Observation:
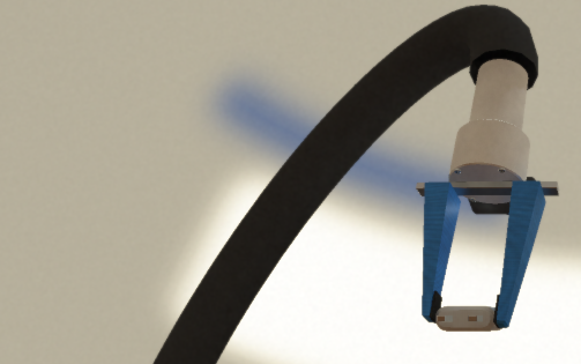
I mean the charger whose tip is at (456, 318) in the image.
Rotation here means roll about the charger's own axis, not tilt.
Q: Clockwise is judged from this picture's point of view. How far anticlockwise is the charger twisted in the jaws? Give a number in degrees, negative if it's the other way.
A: 3.8
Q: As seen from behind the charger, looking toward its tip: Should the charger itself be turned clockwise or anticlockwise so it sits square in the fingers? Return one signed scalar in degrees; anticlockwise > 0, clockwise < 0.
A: 3.8
